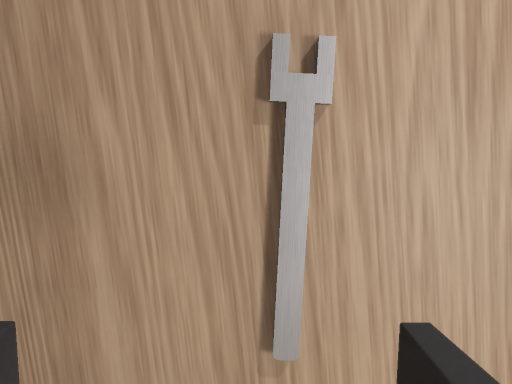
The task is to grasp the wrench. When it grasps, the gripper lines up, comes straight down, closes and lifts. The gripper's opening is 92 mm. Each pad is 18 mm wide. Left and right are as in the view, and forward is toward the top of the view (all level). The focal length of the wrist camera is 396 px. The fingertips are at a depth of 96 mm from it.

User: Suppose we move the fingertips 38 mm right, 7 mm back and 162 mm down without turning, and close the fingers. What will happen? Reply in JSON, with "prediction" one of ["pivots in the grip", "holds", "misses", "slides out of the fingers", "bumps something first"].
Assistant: {"prediction": "holds"}
